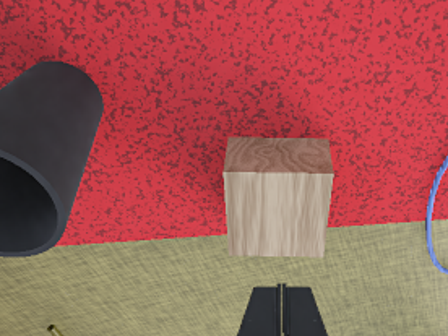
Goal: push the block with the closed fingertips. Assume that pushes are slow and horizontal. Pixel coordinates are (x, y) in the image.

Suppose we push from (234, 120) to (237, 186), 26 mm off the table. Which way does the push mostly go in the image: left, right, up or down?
down

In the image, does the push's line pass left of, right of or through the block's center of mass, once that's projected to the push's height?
Left of it

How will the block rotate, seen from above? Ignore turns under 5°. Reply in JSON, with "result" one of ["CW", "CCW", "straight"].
{"result": "CCW"}
